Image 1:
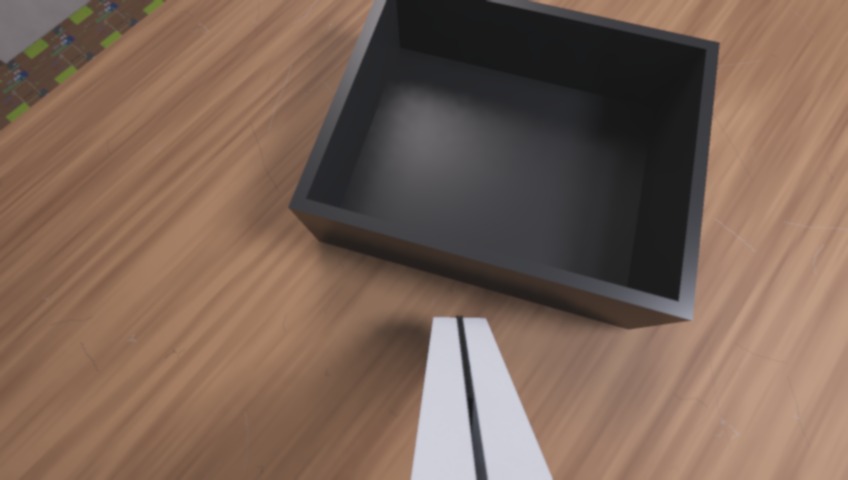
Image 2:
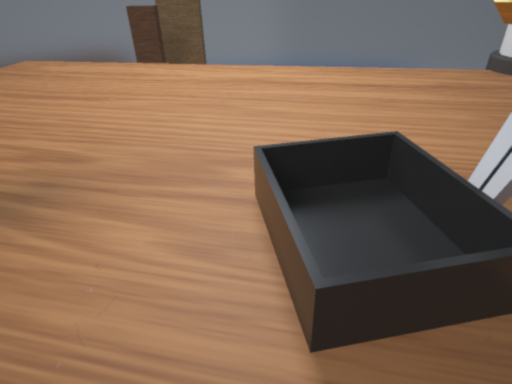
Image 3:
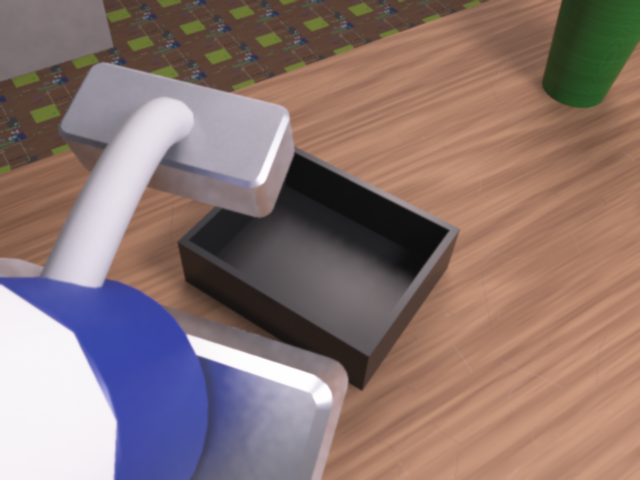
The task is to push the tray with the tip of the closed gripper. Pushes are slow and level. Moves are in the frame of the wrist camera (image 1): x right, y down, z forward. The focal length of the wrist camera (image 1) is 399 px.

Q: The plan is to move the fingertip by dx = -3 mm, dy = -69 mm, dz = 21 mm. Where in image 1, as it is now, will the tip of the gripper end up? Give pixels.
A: (445, 130)

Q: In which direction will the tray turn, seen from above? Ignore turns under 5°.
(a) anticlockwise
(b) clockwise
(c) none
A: b

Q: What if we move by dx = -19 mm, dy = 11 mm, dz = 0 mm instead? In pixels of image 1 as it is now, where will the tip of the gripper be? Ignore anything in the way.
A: (397, 366)
